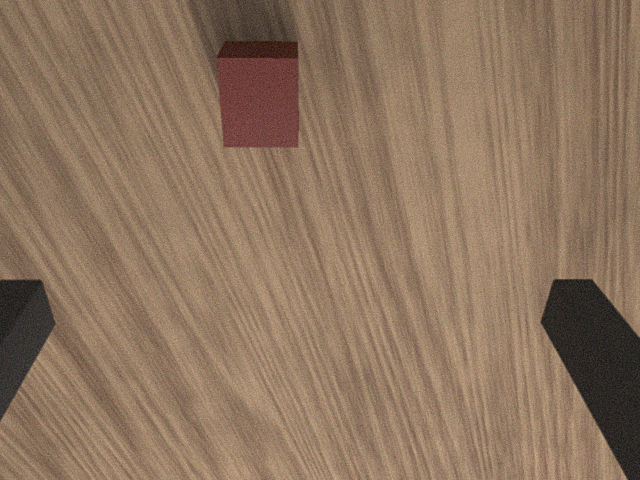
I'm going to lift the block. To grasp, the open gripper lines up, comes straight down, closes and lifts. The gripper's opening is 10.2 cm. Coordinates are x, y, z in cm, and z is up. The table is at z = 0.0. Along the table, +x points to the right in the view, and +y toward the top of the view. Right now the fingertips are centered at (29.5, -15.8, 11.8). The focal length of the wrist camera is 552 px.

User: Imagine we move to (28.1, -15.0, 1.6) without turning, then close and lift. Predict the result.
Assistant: It's held firmly, and lifts cleanly.
